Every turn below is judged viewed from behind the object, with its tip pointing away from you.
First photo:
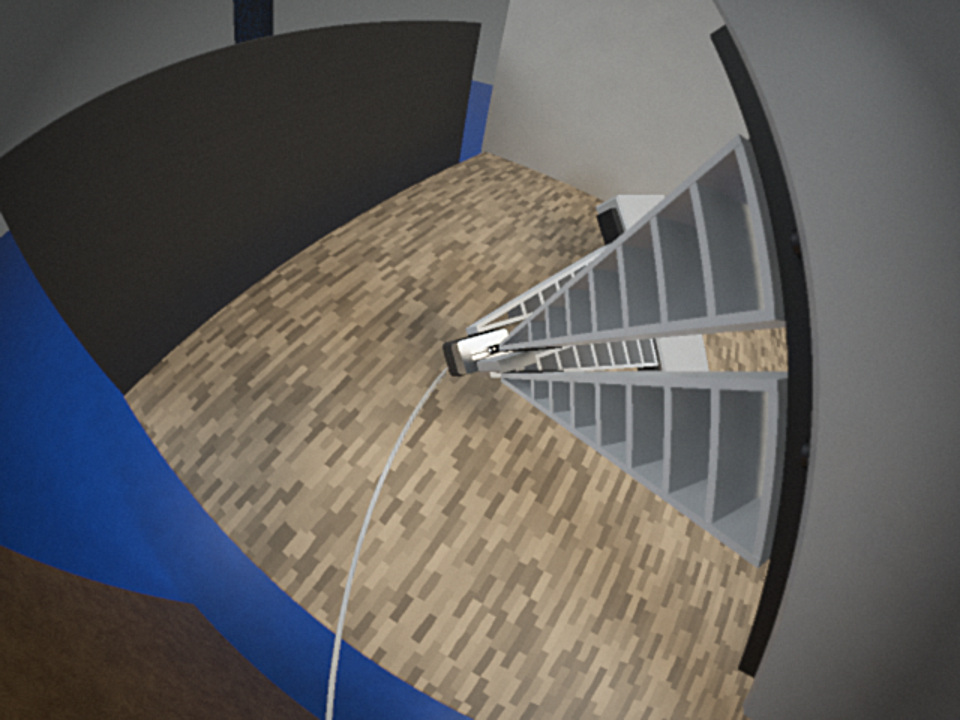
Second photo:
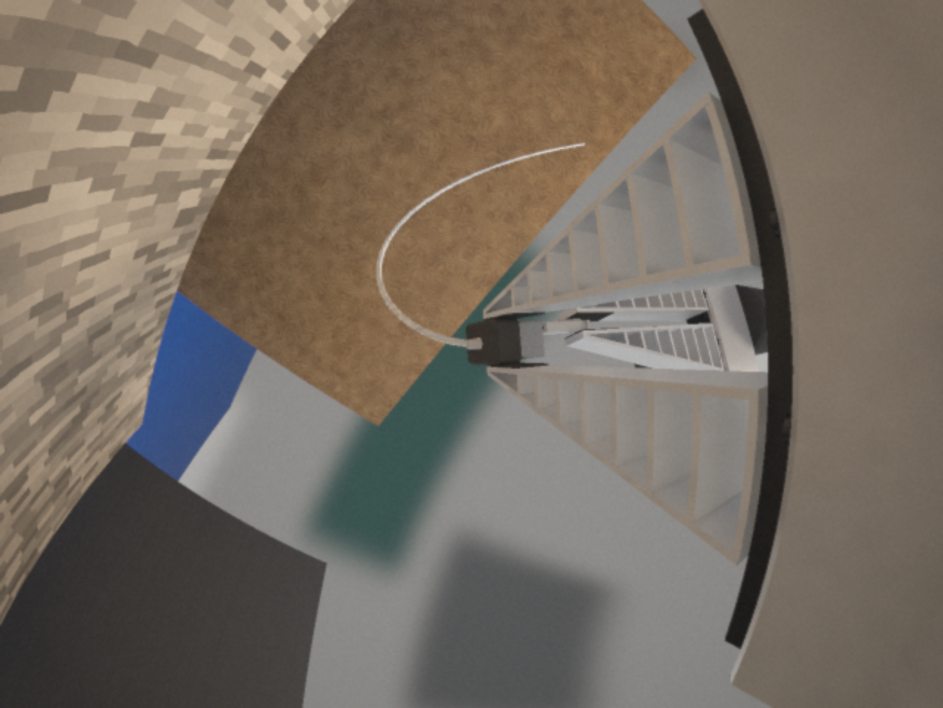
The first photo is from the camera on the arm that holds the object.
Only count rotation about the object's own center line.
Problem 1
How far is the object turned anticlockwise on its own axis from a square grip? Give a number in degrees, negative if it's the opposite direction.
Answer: 13
